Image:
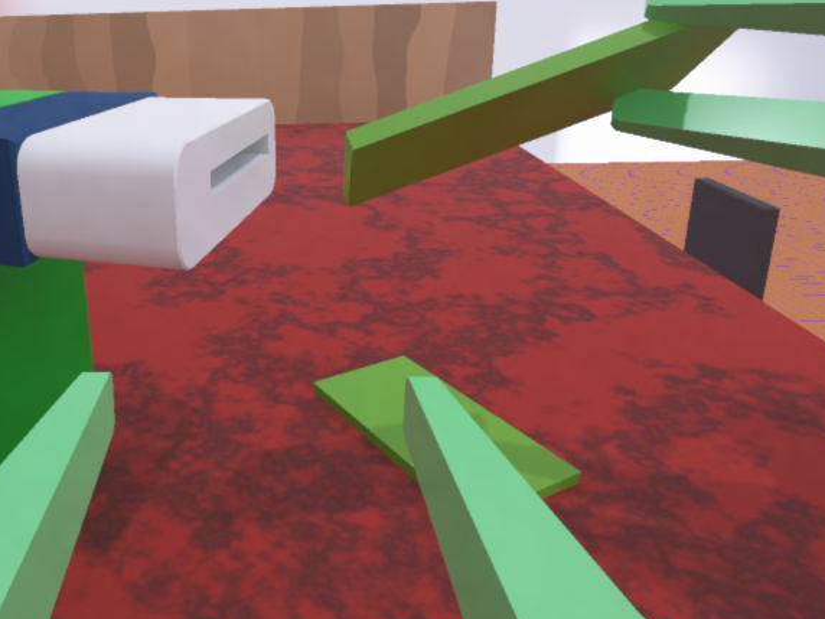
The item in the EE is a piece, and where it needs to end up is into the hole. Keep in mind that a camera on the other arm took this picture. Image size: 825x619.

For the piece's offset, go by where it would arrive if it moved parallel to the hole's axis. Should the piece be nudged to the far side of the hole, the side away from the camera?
Yes
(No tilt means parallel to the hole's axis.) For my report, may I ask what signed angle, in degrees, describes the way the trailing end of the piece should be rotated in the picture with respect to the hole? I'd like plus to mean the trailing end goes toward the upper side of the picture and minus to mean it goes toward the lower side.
-23°
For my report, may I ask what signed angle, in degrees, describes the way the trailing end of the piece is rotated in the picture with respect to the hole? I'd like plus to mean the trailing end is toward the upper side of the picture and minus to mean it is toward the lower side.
+23°
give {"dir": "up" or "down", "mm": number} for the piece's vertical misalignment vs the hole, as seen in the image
{"dir": "down", "mm": 2.1}
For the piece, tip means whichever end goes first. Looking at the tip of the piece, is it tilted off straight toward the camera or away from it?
Toward
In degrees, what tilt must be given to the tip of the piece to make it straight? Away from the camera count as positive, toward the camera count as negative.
+17°
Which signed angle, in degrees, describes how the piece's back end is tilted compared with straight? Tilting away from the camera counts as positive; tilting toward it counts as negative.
+17°
